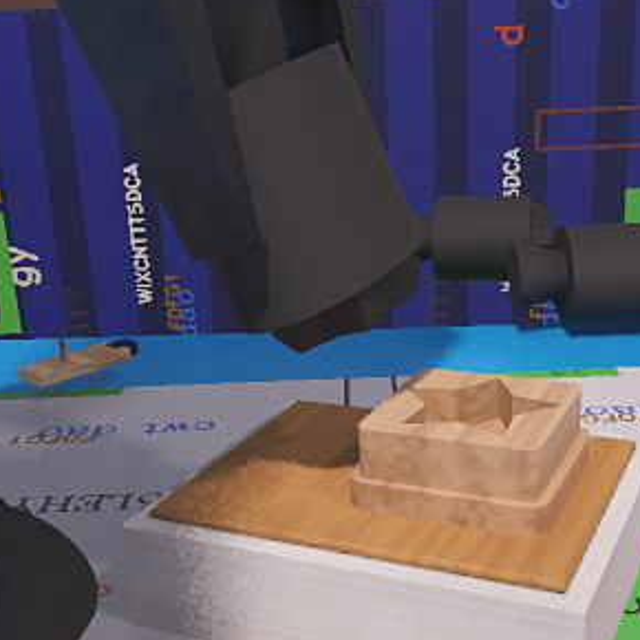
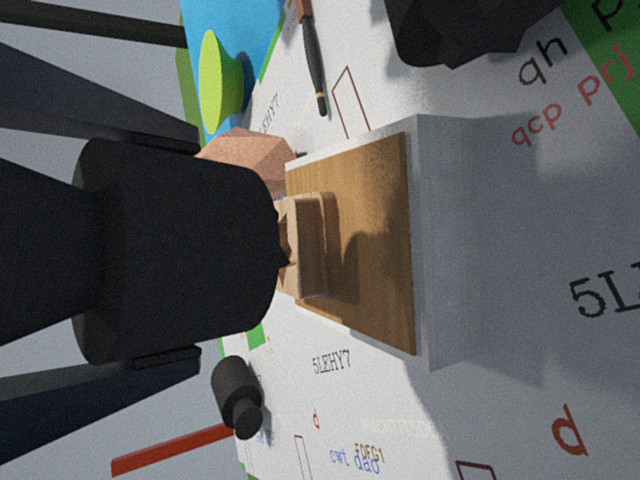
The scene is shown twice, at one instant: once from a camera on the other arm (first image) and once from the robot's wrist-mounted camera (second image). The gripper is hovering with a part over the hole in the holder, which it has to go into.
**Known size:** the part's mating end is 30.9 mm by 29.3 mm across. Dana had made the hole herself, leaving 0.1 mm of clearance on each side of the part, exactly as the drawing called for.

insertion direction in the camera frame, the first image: [0.05, 0.93, 0.36]
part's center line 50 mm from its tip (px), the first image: (237, 71)
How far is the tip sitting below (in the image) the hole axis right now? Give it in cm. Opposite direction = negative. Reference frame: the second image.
0.0
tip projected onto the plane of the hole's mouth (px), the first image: (356, 395)
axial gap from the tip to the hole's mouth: 1.5 cm
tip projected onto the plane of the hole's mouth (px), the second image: (305, 243)
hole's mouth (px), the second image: (279, 247)
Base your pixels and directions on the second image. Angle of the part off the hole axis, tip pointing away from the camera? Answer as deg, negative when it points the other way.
22
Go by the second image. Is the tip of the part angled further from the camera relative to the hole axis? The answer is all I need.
yes
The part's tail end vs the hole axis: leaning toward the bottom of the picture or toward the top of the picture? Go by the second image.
up
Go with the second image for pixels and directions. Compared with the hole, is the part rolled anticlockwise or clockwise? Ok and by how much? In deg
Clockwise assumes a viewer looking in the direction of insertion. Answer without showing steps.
anticlockwise, 2 degrees
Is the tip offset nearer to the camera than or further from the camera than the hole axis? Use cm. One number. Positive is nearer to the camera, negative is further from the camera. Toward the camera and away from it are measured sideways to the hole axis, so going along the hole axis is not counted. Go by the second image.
2.3
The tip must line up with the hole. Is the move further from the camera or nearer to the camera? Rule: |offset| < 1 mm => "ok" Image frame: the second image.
further
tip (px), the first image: (353, 322)
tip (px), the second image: (262, 248)
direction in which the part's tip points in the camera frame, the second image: [0.64, 0.01, 0.77]
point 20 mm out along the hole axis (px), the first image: (474, 302)
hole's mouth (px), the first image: (473, 405)
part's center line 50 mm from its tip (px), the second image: (75, 251)
